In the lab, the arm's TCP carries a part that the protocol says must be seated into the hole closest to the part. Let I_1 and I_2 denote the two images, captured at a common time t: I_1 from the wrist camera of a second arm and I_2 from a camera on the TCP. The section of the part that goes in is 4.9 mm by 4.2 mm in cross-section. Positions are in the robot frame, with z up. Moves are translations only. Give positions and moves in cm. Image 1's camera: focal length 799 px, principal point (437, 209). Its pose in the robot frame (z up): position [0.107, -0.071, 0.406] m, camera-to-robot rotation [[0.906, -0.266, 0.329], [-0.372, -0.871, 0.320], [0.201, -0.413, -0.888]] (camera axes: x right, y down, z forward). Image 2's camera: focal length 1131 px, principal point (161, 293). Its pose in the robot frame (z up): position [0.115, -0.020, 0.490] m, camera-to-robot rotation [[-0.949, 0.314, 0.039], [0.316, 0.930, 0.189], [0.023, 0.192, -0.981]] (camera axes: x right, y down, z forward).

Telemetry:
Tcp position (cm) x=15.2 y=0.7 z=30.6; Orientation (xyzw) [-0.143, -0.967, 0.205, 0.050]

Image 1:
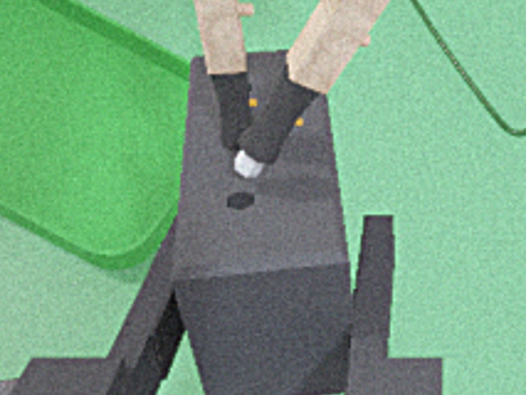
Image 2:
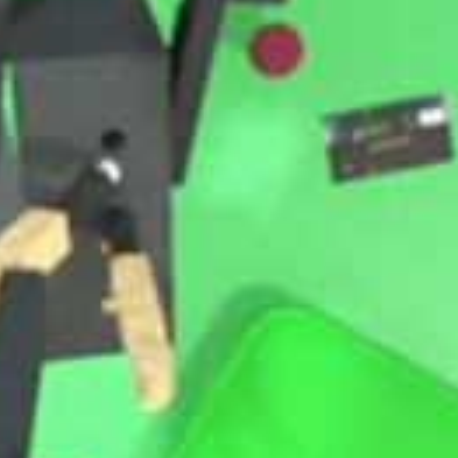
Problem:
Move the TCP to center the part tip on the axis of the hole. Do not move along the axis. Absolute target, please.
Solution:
x=15.0 y=0.4 z=30.8
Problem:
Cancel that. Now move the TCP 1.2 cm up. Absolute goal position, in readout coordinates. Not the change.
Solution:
x=15.2 y=0.7 z=31.8
